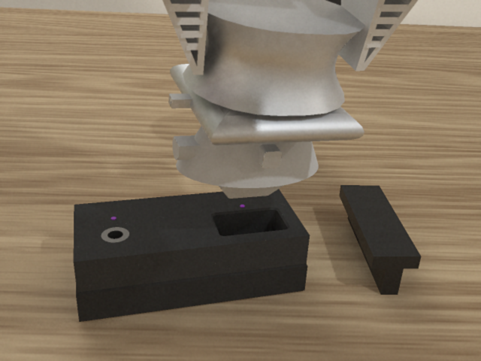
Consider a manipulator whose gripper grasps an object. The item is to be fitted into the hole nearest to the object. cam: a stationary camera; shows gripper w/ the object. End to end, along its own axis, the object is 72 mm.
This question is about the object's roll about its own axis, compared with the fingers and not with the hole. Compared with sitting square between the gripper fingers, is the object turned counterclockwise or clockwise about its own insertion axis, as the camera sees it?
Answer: Counterclockwise
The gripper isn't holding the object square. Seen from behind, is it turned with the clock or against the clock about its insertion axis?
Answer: It's turned against the clock.
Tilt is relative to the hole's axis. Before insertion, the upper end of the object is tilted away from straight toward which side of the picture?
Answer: Right
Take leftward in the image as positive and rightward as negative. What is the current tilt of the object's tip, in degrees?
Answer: 6°
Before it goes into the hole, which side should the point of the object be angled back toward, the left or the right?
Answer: It should be angled back toward the right.
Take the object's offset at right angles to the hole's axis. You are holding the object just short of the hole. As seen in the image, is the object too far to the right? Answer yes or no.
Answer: No
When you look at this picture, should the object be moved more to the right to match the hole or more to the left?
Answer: right
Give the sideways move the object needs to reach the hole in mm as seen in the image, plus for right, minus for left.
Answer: +2.7 mm
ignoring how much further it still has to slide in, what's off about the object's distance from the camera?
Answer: it's too close
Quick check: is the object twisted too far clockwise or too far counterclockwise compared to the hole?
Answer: counterclockwise
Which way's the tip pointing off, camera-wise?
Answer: Away from the camera.
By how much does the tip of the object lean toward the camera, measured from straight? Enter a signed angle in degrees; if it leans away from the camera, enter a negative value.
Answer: -4°
